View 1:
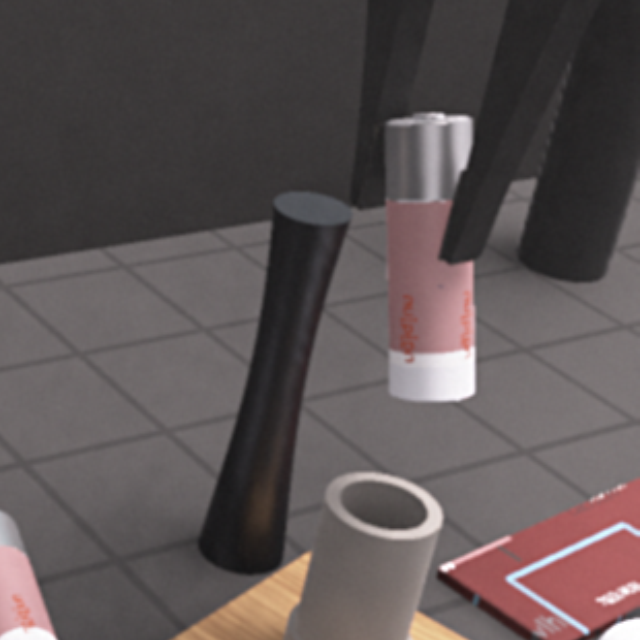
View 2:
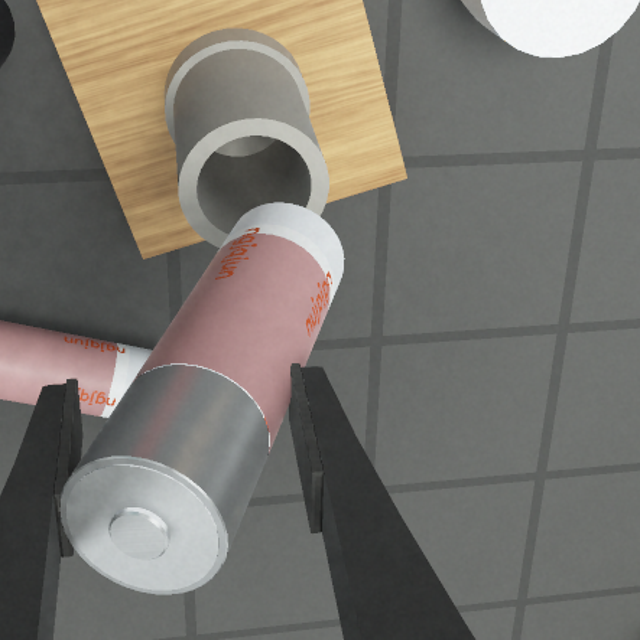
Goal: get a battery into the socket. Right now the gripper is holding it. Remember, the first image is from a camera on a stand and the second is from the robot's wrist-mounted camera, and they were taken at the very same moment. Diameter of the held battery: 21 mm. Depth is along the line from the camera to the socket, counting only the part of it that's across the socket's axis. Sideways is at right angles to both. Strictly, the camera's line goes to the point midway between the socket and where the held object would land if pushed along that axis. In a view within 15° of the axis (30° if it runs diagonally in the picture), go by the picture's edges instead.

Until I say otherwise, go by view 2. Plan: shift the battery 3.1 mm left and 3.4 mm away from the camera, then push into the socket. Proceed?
No. Swing the battery's rear end 20 degrees right and 5 degrees away from the camera, pivoting on its tip. Then make that move, and slide it straight in.
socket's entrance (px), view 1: (383, 504)
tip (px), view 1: (431, 393)
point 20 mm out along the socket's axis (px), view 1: (400, 442)
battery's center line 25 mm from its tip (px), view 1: (430, 297)
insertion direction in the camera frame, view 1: [-0.09, 0.85, 0.51]
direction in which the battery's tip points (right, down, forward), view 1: [0.07, 0.97, 0.21]
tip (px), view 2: (286, 255)
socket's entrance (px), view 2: (254, 188)
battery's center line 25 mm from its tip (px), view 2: (247, 329)
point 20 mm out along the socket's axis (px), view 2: (264, 234)
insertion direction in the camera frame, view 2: [-0.16, -0.45, 0.88]
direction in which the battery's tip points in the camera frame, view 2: [0.20, -0.43, 0.88]
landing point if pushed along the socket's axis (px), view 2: (266, 170)
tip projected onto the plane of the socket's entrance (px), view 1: (400, 506)

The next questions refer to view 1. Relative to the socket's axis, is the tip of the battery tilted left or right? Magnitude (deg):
right, 15 degrees

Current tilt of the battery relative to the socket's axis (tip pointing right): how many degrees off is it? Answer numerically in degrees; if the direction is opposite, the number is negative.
+15
